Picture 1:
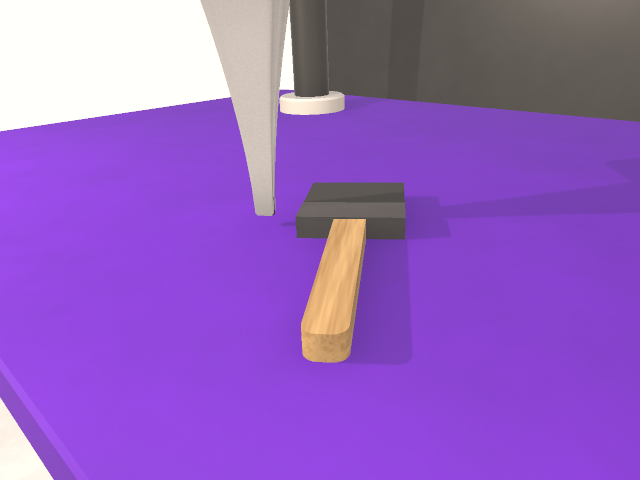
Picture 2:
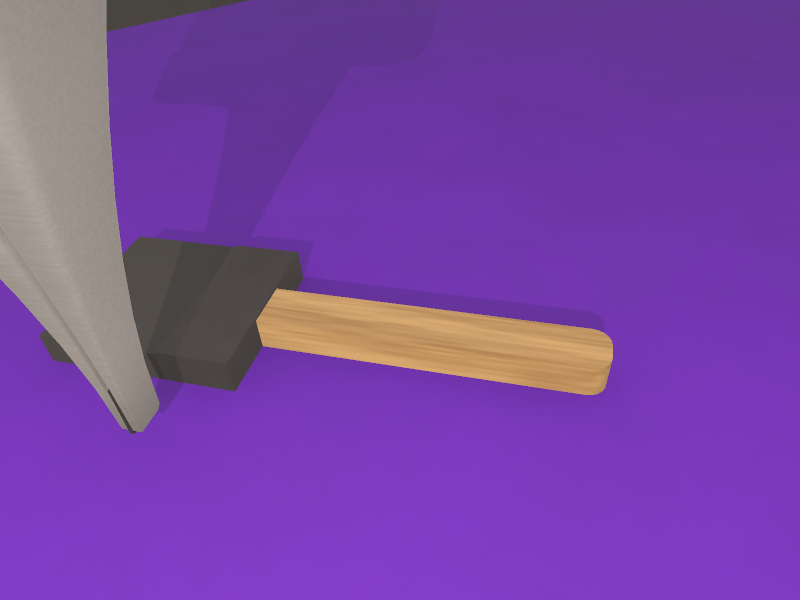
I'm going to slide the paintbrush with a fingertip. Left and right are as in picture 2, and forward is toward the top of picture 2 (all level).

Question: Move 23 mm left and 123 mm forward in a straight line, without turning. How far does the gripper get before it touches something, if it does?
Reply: About 18 mm
